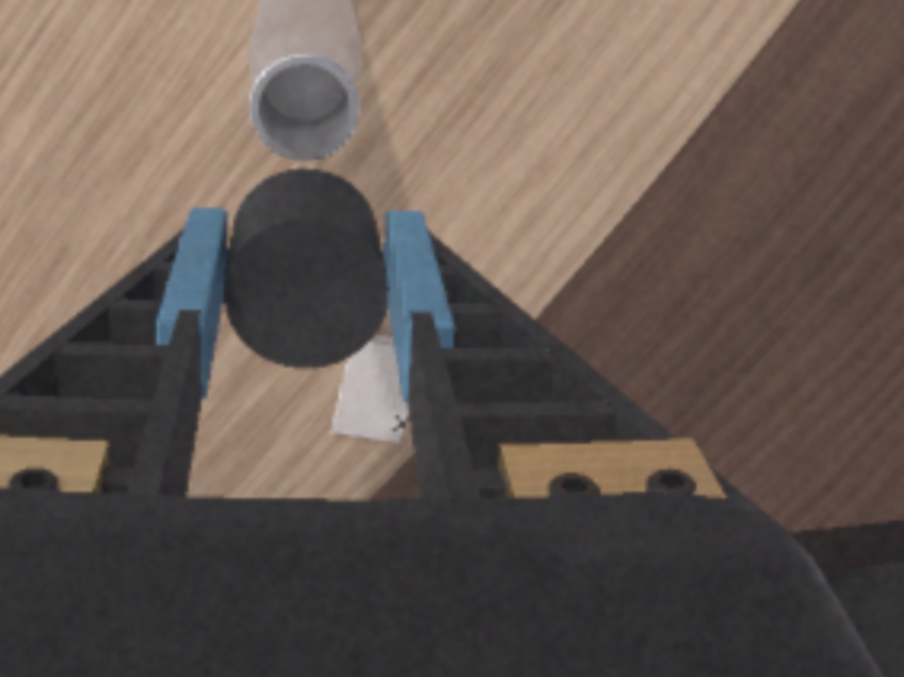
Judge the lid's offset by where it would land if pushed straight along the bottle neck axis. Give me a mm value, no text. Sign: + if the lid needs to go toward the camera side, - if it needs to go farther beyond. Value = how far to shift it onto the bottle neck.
19

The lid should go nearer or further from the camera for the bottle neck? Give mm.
Nearer, 19 mm.

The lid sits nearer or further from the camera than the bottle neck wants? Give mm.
Further, 19 mm.
